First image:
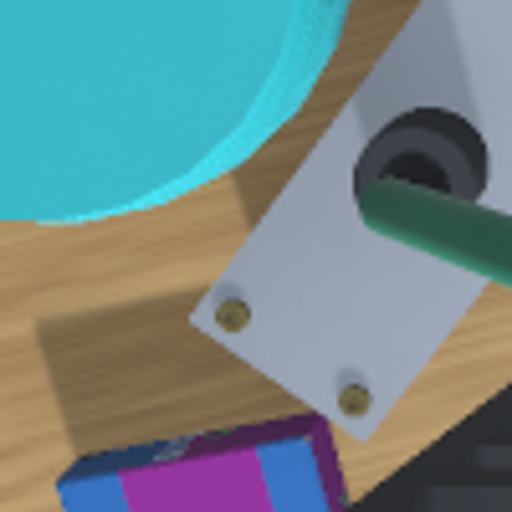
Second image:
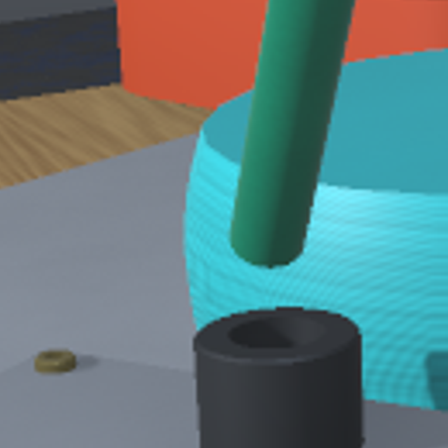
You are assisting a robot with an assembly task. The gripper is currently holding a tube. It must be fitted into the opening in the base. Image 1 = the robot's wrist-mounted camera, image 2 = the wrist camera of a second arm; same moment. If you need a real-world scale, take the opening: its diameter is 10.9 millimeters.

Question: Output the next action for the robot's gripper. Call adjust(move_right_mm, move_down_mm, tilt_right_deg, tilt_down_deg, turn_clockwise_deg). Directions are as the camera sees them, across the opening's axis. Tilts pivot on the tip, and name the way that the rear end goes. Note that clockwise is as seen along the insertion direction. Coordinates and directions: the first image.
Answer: adjust(1.7, -0.4, -31, 6, 0)
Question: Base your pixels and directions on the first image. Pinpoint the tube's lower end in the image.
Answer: (387, 206)
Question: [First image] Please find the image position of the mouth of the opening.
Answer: (413, 185)
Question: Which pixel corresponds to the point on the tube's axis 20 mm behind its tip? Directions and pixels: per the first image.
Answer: (435, 223)
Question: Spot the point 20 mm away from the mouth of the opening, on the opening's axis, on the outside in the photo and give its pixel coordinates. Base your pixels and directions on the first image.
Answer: (384, 222)
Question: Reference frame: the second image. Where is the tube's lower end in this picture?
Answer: (266, 239)
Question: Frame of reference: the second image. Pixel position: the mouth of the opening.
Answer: (276, 332)
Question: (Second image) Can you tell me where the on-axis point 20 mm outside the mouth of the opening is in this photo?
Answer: (267, 157)
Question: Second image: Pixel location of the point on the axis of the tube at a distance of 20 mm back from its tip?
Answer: (291, 107)
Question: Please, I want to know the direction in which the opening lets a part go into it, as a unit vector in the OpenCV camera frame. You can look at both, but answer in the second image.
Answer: [0.09, 0.91, 0.40]
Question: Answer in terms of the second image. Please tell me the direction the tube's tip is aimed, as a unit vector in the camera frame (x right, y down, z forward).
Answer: [-0.05, 0.58, 0.81]
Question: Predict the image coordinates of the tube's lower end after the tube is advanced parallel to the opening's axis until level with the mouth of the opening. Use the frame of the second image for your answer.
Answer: (271, 328)
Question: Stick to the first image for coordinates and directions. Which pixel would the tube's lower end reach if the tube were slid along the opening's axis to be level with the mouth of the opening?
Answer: (402, 188)
